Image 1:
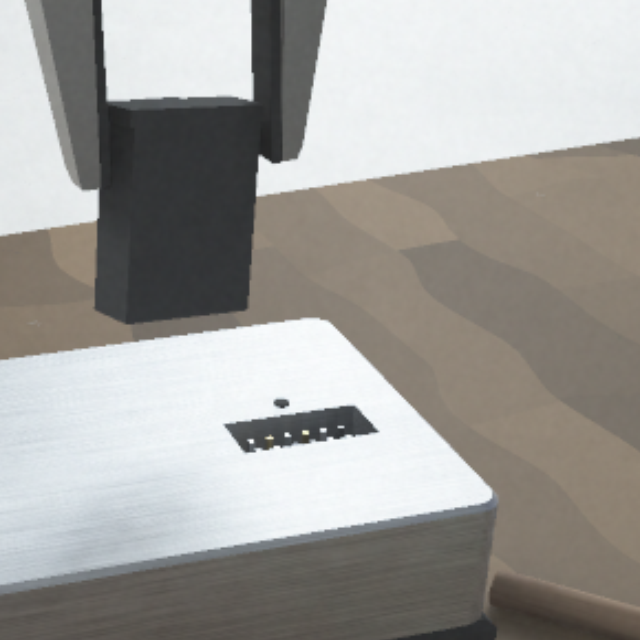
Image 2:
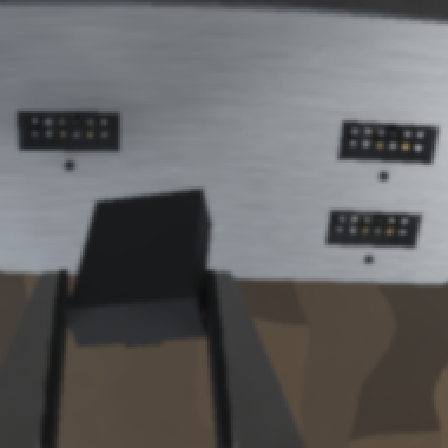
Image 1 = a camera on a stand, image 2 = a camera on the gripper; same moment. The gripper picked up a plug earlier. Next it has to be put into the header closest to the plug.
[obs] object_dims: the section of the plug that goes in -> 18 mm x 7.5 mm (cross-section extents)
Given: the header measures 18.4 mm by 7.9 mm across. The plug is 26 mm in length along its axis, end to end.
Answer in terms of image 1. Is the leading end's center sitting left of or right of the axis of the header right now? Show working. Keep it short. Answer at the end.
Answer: Leading end at [171, 311], header at [301, 428]
Gap along the axis ≈ 15.5 mm
Pushed straight in, it lands at [169, 420]
Its miss has a component of 132.0 px left
Scale that way ≈ 7.77 px/mm
Offset = 132.0 / 7.77 = 17.0 mm
Final answer: Left
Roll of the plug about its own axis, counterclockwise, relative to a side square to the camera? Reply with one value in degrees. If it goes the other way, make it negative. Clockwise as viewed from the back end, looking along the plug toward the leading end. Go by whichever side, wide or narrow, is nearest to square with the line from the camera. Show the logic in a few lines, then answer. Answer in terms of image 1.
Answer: Across its leading end, its midline runs from [109, 318] to [230, 304]
Square to the camera, that would run from [99, 307] to [243, 314]
So it's rolled about 34° counterclockwise
Final answer: 34
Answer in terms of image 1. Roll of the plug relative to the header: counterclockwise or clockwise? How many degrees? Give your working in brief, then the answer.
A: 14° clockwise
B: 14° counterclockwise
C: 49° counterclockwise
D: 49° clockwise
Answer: Across its leading end, its midline runs from [109, 318] to [230, 304]
Matched to the header, that would run from [102, 313] to [238, 308]
So it's rolled about 14° counterclockwise
Final answer: B
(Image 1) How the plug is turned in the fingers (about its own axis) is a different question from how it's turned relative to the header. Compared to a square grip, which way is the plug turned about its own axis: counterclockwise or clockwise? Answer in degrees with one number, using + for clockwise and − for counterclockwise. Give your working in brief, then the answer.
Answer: Across its leading end, its midline runs from [109, 318] to [230, 304]
Square in the fingers, that would run from [102, 313] to [238, 308]
So it's rolled about 14° counterclockwise
Final answer: -14
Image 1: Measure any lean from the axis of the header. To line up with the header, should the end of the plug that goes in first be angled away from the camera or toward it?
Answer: away
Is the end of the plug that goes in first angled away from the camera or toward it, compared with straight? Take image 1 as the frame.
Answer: toward
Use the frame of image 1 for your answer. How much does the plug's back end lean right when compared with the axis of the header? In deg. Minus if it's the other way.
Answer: 1
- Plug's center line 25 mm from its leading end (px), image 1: [182, 107]
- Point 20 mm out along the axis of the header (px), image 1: [310, 285]
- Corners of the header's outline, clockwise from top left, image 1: [222, 424], [354, 404], [379, 432], [244, 453]
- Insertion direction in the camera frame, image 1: [0.01, 0.85, 0.52]
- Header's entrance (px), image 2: [68, 131]
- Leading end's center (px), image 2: [154, 210]
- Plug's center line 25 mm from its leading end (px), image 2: [134, 321]
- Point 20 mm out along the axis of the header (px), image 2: [55, 184]
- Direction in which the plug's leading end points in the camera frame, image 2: [0.13, -0.70, 0.71]
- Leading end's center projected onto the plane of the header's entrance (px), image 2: [155, 168]
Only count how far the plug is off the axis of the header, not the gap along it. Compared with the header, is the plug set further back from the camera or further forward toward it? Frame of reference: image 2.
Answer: Further back
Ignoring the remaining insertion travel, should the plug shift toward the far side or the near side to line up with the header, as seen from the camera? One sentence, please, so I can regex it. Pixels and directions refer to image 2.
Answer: It should shift toward the near side.
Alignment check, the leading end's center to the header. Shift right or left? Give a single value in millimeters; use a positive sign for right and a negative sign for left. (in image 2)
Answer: -16.3
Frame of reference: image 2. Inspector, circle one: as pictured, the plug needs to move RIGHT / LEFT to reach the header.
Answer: Left
